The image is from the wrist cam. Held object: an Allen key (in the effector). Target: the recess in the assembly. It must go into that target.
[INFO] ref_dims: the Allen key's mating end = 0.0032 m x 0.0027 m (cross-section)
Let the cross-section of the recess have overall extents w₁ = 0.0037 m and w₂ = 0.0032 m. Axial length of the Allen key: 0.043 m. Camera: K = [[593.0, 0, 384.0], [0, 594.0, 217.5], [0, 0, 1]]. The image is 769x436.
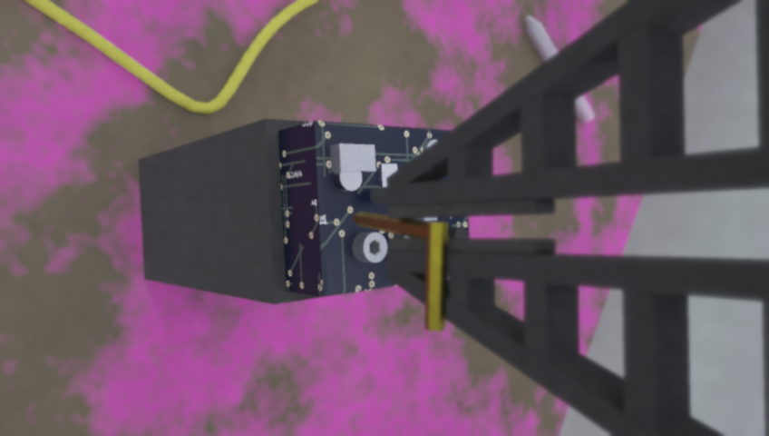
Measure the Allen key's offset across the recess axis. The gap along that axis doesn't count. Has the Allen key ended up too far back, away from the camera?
No

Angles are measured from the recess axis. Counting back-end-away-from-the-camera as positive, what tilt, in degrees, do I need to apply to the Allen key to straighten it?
20 degrees

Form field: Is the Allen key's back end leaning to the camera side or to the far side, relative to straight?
The back end leans 20° to the camera side.

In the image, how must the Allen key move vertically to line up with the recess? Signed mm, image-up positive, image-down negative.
-6.7 mm

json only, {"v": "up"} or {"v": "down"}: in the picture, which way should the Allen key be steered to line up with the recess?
{"v": "down"}

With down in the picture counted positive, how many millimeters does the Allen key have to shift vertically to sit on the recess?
6.7 mm

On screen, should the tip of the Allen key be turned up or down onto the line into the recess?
down

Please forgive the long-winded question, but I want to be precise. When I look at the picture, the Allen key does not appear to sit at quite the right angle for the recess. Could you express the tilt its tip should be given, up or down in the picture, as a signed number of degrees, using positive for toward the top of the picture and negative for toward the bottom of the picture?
-4°
